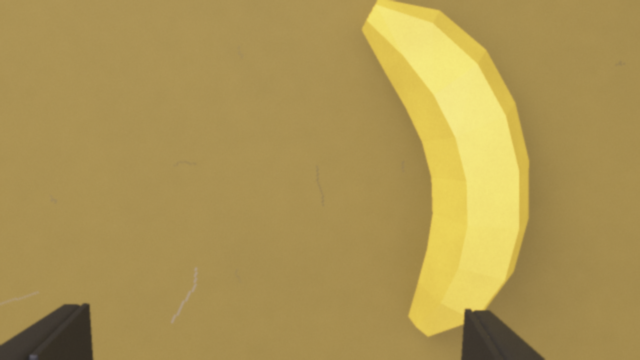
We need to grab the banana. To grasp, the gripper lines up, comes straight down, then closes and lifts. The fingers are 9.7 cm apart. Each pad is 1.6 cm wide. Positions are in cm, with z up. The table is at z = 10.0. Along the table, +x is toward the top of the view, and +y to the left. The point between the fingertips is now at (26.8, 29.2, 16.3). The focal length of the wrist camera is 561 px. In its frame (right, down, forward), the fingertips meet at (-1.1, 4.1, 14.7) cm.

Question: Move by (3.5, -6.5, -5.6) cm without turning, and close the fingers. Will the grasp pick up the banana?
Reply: Yes.

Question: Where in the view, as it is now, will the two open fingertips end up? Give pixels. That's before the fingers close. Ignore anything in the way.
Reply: (334, 164) and (611, 168)

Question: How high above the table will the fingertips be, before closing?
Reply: 0.7 cm
